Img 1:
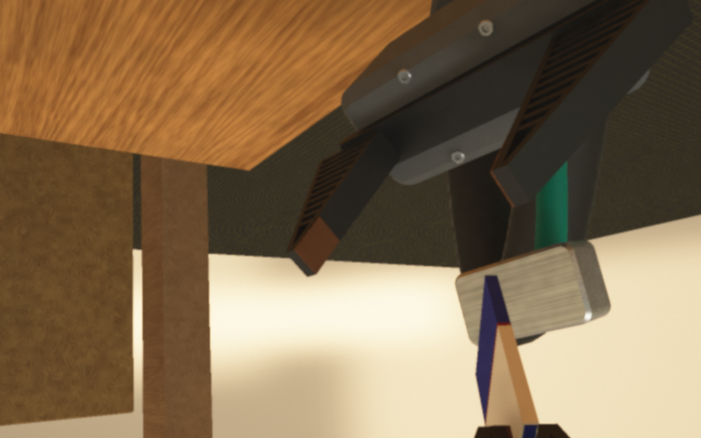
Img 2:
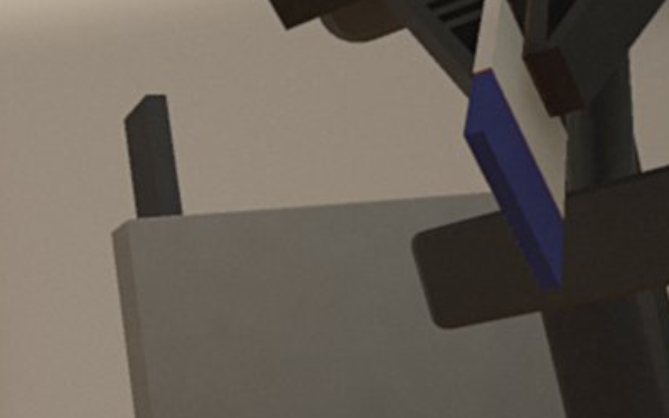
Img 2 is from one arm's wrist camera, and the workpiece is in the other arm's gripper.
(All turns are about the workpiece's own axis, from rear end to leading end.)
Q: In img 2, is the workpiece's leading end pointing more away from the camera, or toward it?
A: toward
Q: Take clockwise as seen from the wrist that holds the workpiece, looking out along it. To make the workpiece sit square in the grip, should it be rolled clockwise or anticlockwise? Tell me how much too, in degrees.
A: 0 deg
